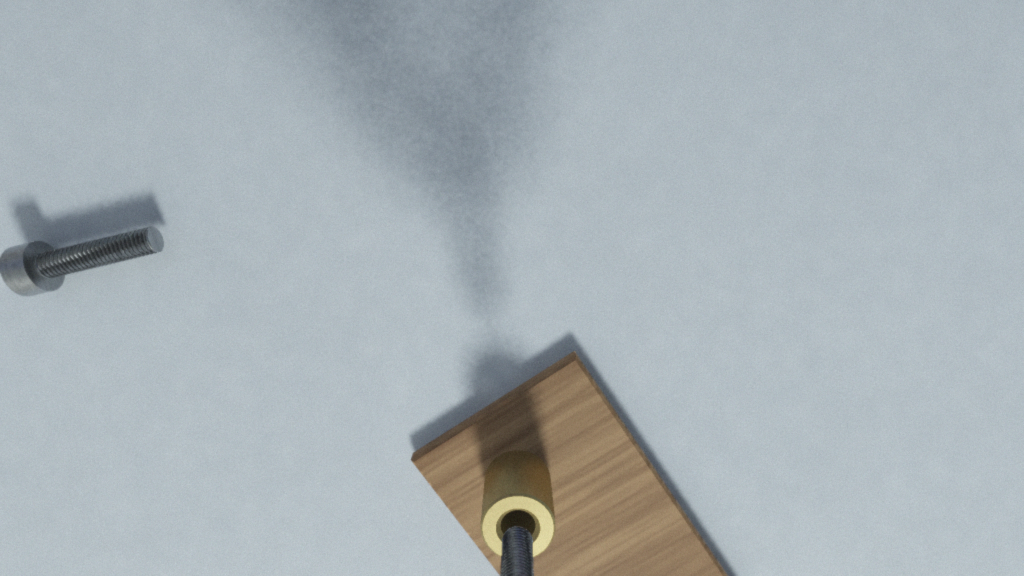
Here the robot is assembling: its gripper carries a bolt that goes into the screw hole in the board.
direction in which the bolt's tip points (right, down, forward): [0.02, -0.14, 0.99]
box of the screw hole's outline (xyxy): [500, 512, 535, 543]
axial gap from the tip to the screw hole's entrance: 9.0 mm
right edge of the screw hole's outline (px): (535, 528)
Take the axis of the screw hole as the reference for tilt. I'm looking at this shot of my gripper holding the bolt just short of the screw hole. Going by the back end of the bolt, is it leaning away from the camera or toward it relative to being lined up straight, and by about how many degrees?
Toward the camera, 4°
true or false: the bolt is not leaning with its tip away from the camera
false
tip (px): (517, 540)
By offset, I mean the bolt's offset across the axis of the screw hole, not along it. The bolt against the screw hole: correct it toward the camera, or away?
away
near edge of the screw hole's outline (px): (517, 512)
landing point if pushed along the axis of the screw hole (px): (517, 508)
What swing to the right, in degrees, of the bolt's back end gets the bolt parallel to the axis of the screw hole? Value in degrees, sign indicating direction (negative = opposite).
1
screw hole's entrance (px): (518, 528)
